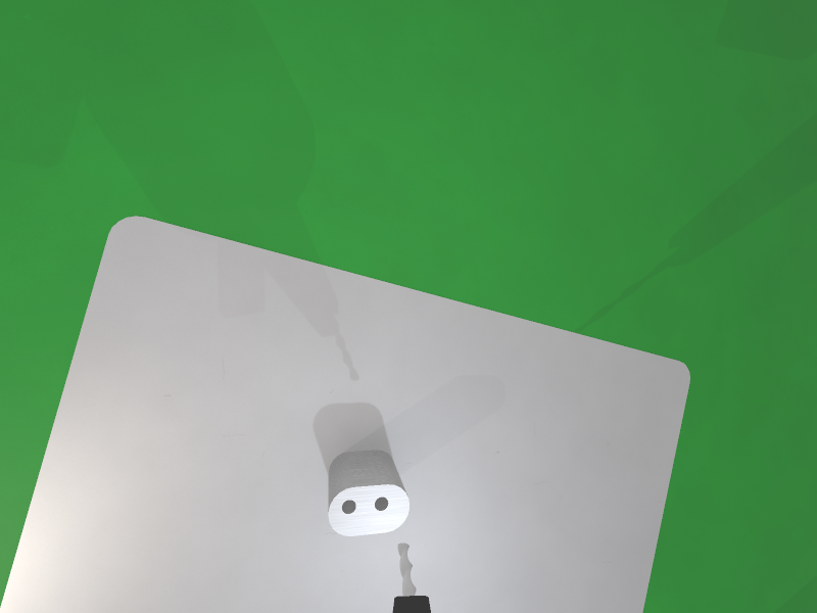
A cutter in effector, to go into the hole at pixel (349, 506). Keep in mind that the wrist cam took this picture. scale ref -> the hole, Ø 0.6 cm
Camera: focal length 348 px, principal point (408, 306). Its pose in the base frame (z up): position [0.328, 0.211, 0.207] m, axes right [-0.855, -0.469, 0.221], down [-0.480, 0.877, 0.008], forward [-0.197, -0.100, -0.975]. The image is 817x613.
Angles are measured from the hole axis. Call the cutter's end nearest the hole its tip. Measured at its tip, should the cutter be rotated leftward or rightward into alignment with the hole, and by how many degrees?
Leftward, 6°
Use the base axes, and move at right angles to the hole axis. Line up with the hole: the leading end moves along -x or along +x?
+x
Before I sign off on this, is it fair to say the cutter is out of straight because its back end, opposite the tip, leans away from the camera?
No
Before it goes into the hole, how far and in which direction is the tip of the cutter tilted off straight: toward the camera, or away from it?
6° away from the camera
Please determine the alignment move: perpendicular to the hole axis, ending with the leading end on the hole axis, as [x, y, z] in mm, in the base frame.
[15.5, 8.3, 0.0]
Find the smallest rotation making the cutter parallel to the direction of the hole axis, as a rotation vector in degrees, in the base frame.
[-1, -9, 0]
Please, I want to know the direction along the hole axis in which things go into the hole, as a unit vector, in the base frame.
[0.00, 0.00, -1.00]
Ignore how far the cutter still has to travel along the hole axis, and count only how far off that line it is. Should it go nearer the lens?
Yes
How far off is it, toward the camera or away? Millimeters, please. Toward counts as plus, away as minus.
-3.5 mm
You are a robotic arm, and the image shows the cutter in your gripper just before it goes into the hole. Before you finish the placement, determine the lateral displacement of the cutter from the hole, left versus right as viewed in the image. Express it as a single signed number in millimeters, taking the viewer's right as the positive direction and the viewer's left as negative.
+17.2 mm
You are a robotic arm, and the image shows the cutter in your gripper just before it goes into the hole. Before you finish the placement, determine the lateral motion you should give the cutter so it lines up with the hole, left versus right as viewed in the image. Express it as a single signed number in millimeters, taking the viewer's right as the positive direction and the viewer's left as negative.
-17.2 mm
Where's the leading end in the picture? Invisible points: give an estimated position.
(403, 545)
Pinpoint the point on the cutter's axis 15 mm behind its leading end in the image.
(407, 574)
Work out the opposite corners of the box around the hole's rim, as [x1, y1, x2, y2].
[341, 499, 356, 514]
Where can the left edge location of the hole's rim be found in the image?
(341, 509)
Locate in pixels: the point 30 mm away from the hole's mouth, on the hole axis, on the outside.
(353, 557)
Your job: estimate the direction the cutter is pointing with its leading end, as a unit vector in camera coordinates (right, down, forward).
[-0.09, 0.08, 0.99]
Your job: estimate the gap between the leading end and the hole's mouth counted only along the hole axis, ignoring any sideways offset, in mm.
27.9
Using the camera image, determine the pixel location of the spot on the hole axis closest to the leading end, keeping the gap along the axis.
(353, 553)
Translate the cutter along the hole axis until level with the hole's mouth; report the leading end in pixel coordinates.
(390, 502)
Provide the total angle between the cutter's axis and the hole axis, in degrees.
9
